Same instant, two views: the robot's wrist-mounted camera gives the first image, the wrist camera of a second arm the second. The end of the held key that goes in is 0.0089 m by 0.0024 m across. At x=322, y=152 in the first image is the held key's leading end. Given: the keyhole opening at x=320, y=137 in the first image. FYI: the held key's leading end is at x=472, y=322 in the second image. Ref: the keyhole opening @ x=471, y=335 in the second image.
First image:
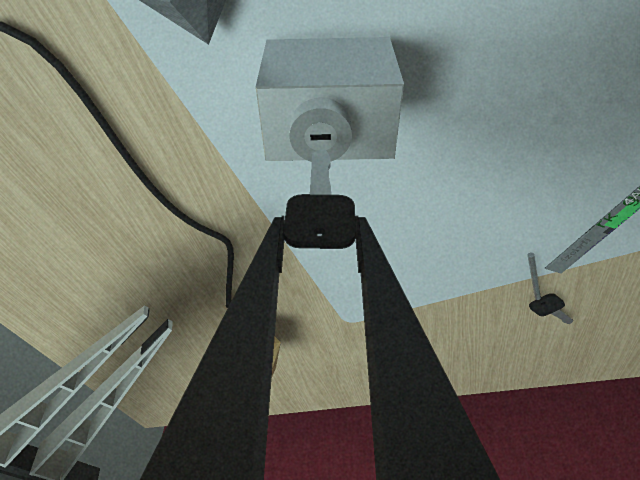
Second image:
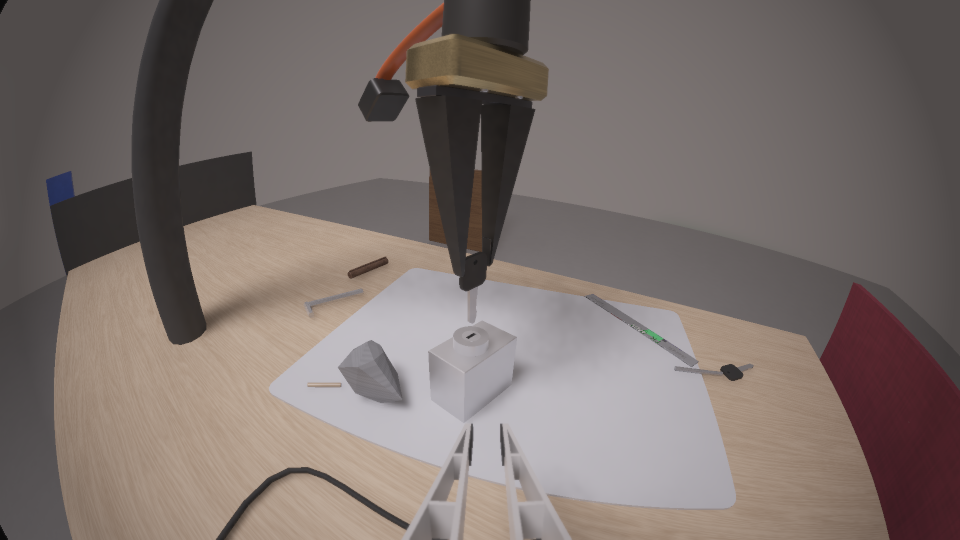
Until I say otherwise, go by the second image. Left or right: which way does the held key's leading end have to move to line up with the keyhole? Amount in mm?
left, 0.6 mm

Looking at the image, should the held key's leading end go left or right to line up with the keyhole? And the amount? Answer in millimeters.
left, 0.6 mm

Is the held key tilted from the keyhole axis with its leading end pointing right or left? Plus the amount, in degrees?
right, 1 degree

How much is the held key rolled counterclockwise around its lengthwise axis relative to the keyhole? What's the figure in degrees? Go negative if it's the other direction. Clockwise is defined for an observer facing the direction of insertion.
-1

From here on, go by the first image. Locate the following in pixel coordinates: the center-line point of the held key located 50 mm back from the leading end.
x=319, y=231

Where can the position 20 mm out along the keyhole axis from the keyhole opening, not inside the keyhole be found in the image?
x=320, y=162

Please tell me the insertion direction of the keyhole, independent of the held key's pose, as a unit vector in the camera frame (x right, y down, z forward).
[0.00, -0.71, 0.70]

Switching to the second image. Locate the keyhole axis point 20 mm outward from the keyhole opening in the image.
x=471, y=314

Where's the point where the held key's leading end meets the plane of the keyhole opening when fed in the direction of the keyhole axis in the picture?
x=471, y=335

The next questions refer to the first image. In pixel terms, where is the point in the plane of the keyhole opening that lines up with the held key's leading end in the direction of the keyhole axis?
x=322, y=137
